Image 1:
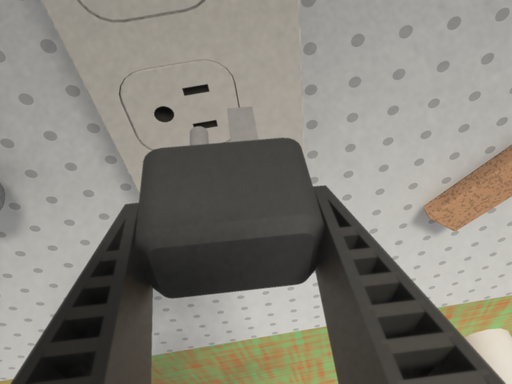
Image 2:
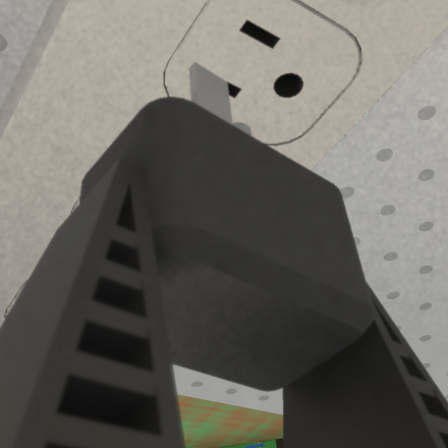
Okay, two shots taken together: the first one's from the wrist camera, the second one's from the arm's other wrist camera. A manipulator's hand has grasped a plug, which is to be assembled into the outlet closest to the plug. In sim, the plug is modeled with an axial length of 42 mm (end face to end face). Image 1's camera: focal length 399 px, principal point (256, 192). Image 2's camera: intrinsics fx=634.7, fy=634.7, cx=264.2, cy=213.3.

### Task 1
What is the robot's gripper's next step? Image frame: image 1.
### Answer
Turn the plug 6 deg counterclockwise, as seen from its rear end. Shift the plug 1.01 cm left and 0.51 cm to the far side. Then push it straight in.
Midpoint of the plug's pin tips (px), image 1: (221, 130)
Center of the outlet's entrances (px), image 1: (183, 111)
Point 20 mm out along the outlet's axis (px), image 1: (183, 156)
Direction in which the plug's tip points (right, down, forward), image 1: [-0.12, -0.73, 0.67]
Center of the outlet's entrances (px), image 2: (263, 72)
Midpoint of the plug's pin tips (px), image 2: (209, 115)
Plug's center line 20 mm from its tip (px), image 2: (217, 202)
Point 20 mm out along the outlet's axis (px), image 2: (277, 143)
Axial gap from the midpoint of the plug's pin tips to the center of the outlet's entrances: 1.59 cm
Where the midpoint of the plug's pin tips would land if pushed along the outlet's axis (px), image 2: (204, 60)
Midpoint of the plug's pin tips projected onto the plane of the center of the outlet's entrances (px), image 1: (218, 95)

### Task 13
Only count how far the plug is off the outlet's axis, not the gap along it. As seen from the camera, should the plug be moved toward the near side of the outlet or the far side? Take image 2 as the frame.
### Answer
far

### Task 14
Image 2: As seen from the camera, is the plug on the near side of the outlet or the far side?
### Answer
near

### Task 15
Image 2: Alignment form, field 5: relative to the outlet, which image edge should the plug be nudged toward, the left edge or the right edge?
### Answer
Right edge

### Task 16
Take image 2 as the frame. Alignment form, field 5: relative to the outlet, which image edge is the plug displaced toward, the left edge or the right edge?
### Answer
Left edge
